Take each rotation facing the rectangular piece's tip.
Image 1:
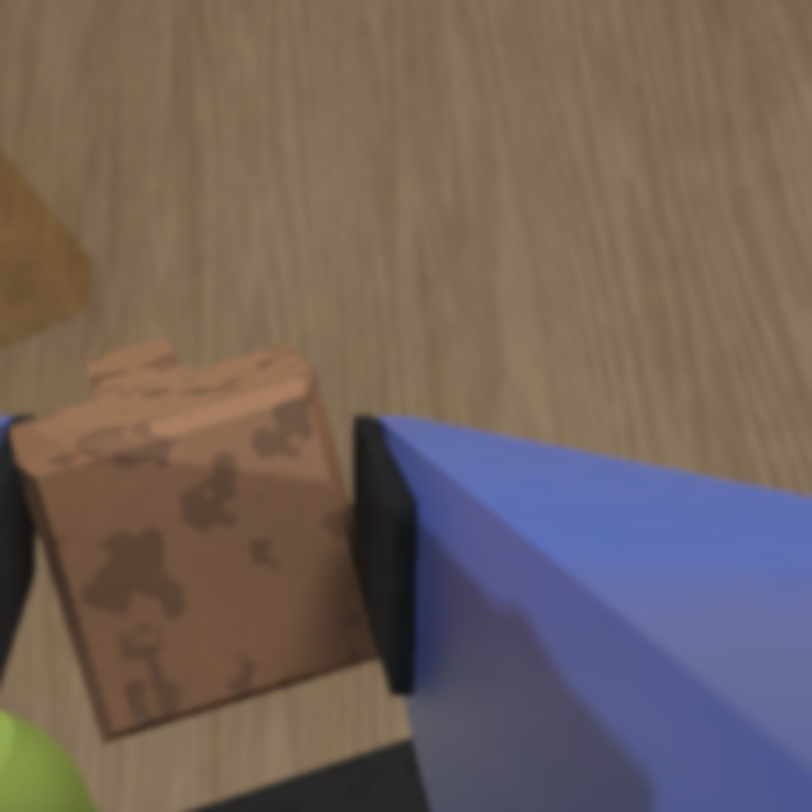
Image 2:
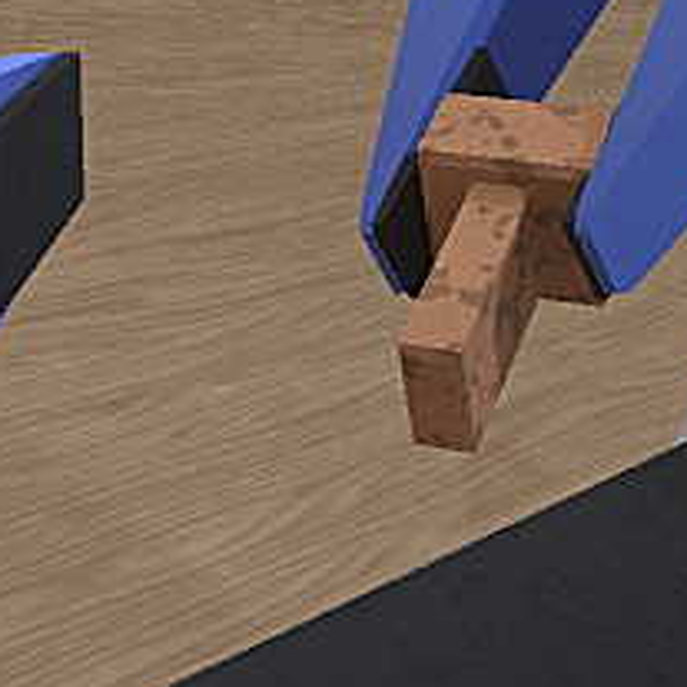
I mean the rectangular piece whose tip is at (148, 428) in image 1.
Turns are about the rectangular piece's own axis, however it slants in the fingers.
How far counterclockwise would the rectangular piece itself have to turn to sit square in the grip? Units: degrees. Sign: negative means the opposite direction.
+15
